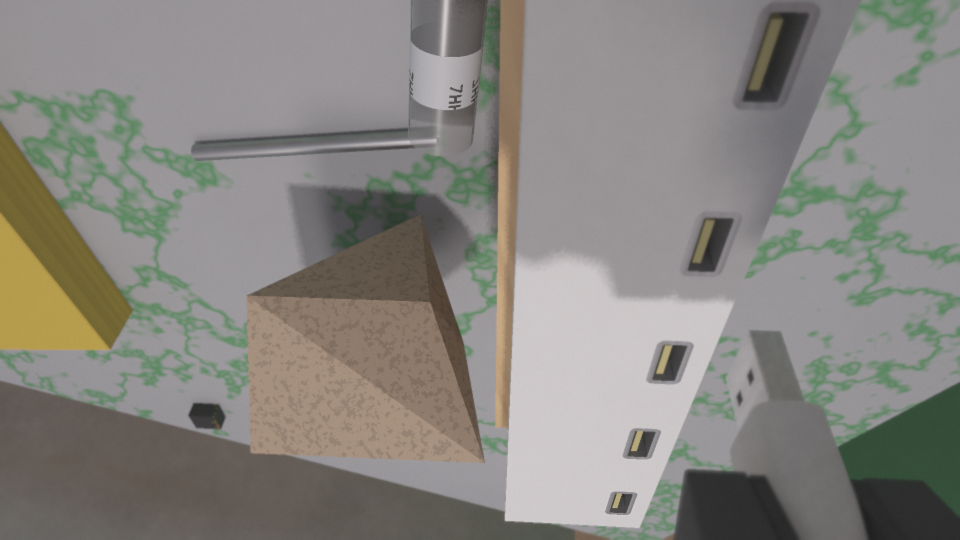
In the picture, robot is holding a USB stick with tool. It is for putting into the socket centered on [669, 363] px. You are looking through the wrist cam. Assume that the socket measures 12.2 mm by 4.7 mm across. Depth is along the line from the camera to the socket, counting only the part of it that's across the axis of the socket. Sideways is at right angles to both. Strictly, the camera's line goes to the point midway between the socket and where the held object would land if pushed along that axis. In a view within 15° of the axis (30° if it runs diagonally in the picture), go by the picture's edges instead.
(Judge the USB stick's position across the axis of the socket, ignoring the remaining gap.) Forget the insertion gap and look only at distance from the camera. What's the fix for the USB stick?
Move it away from the camera.
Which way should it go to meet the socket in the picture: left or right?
Left
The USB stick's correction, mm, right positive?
-13.2 mm
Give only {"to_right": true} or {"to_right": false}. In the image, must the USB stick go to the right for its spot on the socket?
{"to_right": false}
